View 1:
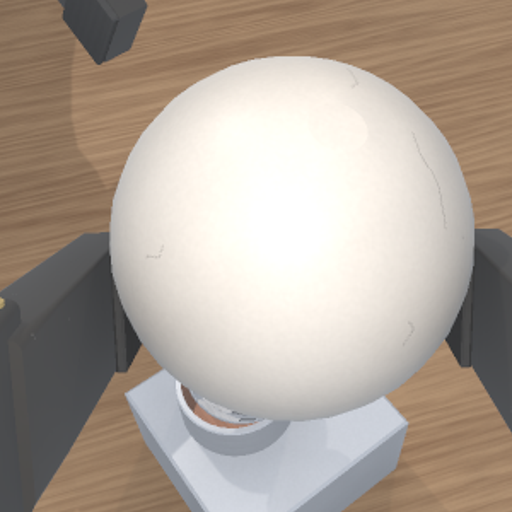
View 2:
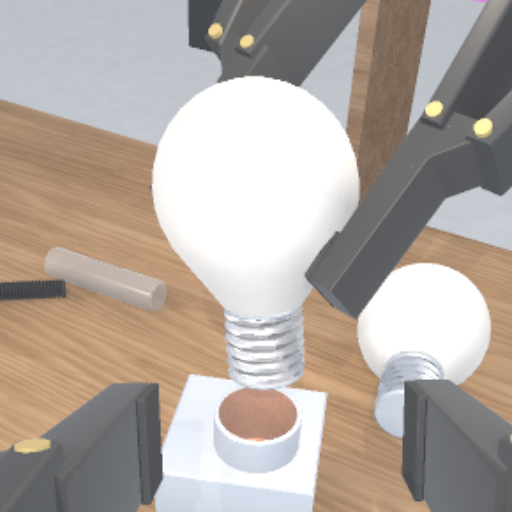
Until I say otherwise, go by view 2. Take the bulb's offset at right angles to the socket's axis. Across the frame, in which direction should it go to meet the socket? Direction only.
left

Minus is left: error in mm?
2 mm

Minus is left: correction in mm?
-2 mm

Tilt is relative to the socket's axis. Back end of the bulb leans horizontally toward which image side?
Left

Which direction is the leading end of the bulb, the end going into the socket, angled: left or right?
right

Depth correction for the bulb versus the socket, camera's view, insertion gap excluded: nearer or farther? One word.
nearer

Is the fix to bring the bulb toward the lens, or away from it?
Toward the lens, 6 mm.

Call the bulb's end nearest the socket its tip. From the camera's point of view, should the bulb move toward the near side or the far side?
Toward the near side.

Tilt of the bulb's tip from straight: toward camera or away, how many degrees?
Toward, 12°
